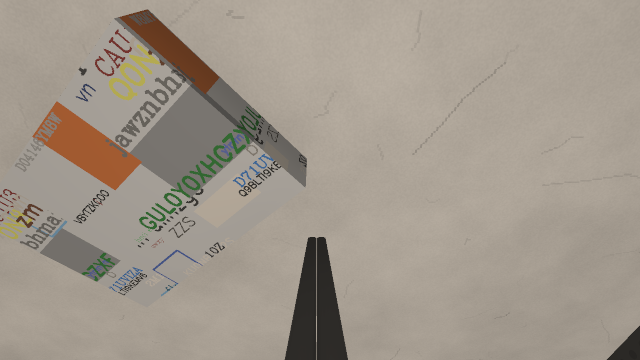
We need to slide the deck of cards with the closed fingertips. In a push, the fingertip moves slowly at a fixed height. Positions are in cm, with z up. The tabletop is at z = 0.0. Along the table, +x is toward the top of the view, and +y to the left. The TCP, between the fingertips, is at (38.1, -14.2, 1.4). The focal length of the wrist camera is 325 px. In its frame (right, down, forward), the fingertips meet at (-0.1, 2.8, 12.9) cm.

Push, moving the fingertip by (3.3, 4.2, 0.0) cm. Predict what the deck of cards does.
It slides, and turns counterclockwise by about 25° (seen from above).
